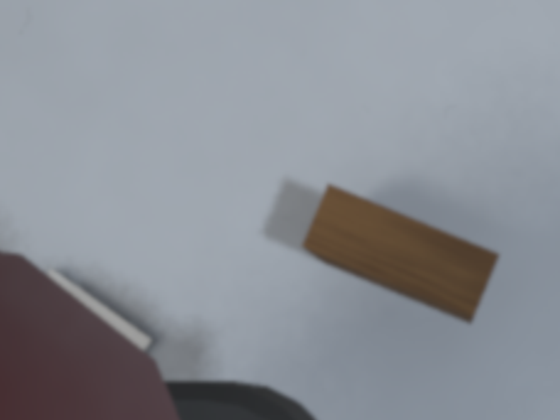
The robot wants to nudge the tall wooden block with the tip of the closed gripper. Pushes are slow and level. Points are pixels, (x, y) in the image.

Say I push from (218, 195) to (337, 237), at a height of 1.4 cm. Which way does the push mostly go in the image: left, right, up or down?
right

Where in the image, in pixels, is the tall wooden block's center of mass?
(404, 258)

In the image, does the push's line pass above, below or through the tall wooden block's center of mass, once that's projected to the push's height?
Through it

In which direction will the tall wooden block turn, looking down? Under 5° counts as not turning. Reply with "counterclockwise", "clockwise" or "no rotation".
no rotation
